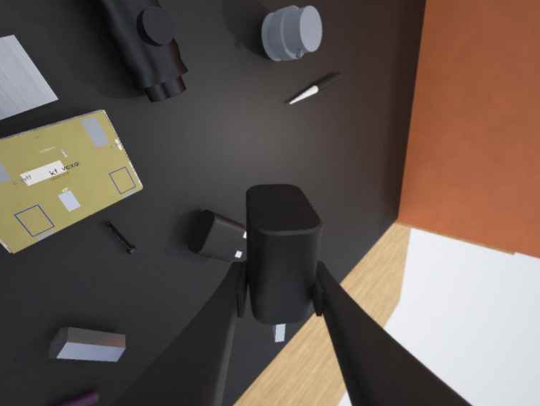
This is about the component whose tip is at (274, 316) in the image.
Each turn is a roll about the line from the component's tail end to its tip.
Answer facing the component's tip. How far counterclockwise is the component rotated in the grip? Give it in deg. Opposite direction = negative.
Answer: -8.5

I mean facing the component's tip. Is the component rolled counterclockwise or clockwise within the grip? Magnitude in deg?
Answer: 8.5° clockwise

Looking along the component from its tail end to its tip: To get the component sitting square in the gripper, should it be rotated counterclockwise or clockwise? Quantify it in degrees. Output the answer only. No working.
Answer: 8.5° clockwise

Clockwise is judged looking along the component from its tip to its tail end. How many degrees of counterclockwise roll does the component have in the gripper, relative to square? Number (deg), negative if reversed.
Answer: -8.5
